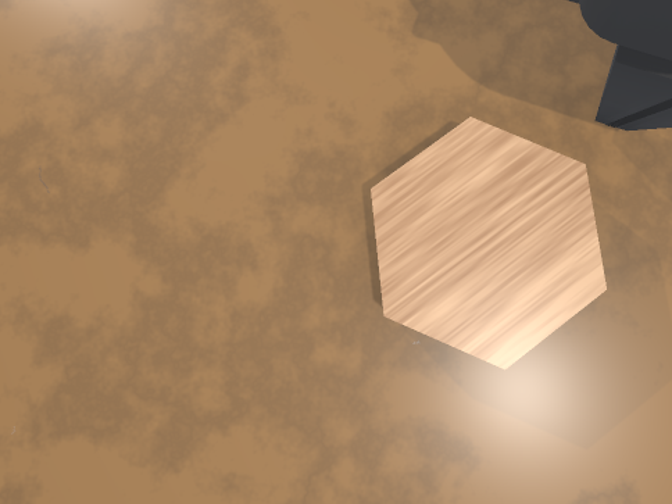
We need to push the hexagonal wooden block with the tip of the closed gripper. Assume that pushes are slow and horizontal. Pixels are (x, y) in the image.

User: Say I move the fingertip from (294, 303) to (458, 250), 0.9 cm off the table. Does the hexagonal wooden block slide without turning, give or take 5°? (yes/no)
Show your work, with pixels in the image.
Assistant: In the image, it goes mostly right.
The center of mass is at (482, 242).
The push's line passes through the center of mass.
Pushing right, through the center of mass, slides it with almost no turn.
Answer: yes
